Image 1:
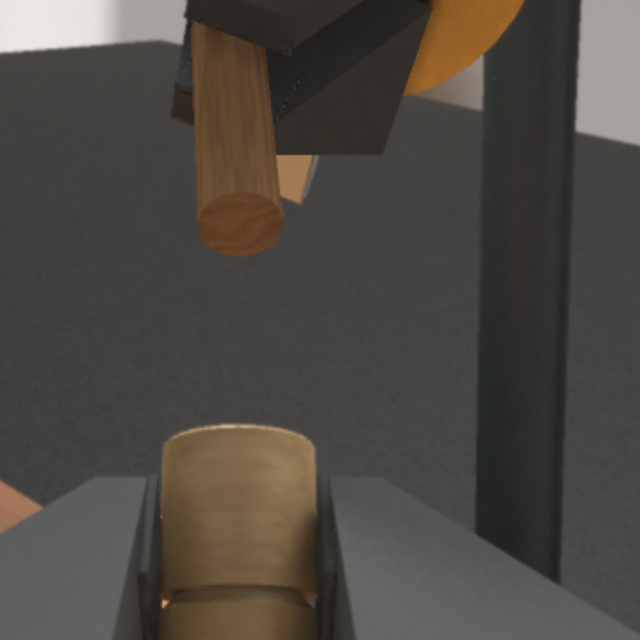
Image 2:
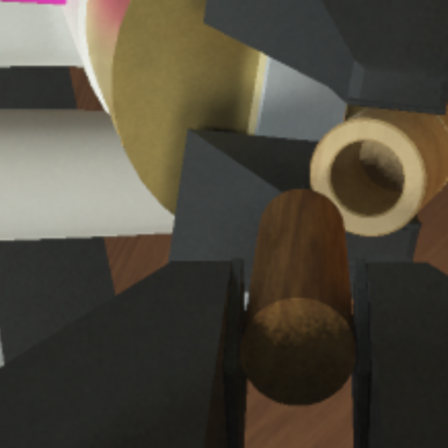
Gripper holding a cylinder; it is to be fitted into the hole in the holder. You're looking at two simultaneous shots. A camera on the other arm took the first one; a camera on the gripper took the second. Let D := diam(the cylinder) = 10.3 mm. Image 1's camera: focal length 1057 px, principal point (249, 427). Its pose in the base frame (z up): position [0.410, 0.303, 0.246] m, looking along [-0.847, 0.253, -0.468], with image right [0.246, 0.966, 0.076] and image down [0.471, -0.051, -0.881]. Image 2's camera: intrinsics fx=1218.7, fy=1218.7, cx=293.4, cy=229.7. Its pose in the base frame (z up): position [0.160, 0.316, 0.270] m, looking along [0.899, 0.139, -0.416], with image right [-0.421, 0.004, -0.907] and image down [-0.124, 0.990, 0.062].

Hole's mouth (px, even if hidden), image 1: (238, 447)
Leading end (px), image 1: (240, 224)
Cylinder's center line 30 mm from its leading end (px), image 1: (230, 72)
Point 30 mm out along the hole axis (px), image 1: (239, 209)
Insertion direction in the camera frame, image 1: [0.00, 0.95, -0.31]
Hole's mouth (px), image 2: (366, 178)
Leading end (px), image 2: (301, 230)
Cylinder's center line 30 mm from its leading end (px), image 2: (299, 316)
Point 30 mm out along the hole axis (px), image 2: (296, 234)
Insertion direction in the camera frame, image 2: [0.33, -0.26, 0.91]
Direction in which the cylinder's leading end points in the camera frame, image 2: [0.01, -0.28, 0.96]
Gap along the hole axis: 27.9 mm
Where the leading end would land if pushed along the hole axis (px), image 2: (366, 179)
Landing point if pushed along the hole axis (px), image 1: (239, 447)

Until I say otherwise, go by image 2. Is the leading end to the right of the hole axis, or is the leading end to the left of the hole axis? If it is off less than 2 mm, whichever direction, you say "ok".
ok
